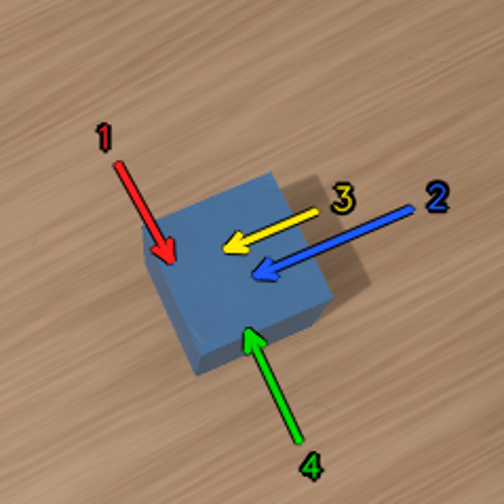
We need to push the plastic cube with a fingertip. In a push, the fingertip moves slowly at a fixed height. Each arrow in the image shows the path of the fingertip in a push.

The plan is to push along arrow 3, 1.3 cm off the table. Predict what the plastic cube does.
It slides, and turns counterclockwise by about 35° (seen from above).
